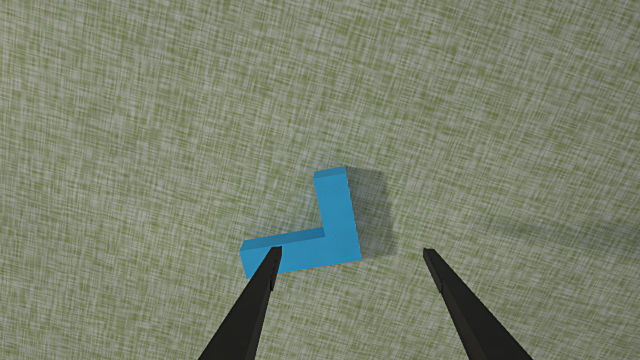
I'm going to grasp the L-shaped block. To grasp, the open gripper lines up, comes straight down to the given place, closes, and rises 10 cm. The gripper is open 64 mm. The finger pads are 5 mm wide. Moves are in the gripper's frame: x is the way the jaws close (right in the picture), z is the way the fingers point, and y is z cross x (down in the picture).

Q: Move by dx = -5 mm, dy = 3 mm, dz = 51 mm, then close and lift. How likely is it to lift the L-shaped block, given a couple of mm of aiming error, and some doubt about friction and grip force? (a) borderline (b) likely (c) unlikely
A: c
